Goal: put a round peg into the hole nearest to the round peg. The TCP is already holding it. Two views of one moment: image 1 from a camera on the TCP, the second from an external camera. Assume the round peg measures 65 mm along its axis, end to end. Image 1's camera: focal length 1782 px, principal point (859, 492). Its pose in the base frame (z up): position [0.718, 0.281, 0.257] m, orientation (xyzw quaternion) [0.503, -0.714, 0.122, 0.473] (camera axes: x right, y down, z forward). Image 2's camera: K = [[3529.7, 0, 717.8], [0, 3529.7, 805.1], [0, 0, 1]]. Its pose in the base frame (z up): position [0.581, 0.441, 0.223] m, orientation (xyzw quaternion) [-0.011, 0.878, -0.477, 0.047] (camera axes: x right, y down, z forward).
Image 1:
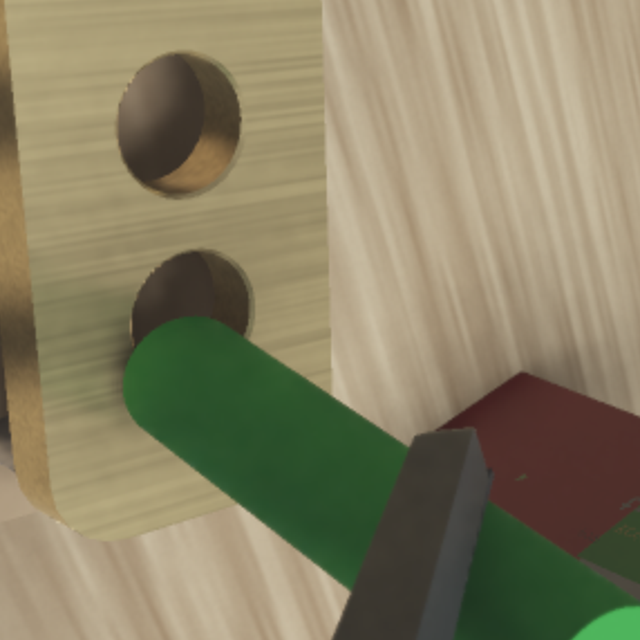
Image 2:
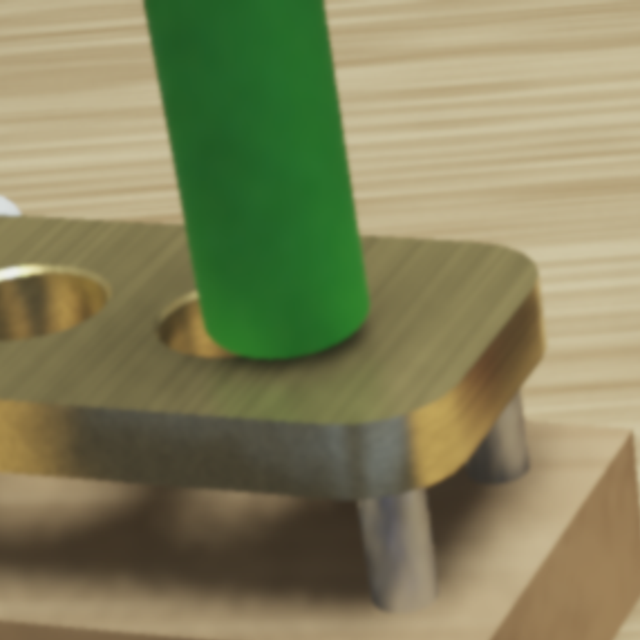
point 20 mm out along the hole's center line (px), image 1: (329, 374)
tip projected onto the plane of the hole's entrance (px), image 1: (174, 372)
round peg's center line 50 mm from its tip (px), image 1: (491, 599)
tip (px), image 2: (286, 311)
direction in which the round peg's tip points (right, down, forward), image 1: [-0.70, -0.38, 0.60]
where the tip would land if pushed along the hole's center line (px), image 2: (290, 335)
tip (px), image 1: (186, 378)
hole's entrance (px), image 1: (194, 318)

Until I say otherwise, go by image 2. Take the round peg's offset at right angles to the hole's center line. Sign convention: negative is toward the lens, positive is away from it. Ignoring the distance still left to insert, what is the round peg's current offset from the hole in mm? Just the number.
-4.5
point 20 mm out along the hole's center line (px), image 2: (202, 64)
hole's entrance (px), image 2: (242, 317)

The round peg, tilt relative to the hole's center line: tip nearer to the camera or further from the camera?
further

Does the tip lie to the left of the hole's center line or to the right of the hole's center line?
right

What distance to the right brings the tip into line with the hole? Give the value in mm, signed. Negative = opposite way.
-3.3
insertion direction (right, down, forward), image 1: [-0.80, -0.30, 0.52]
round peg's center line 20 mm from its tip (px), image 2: (246, 71)
